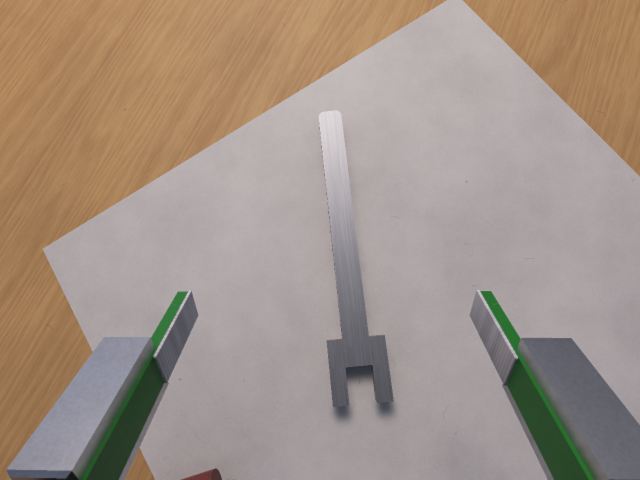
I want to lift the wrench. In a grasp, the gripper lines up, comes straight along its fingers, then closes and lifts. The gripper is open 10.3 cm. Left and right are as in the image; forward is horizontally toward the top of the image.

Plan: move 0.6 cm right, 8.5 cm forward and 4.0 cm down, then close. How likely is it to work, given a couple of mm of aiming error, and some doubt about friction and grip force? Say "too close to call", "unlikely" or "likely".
unlikely
